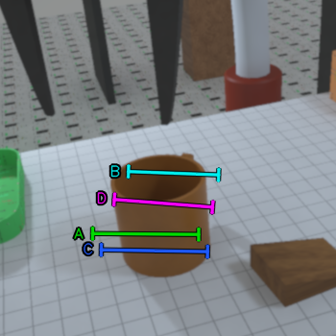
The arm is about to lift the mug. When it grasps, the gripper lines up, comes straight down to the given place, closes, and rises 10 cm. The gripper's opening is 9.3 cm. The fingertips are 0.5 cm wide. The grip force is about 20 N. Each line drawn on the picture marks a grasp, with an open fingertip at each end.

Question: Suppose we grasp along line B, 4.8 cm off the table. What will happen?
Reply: It's held firmly, and lifts cleanly.
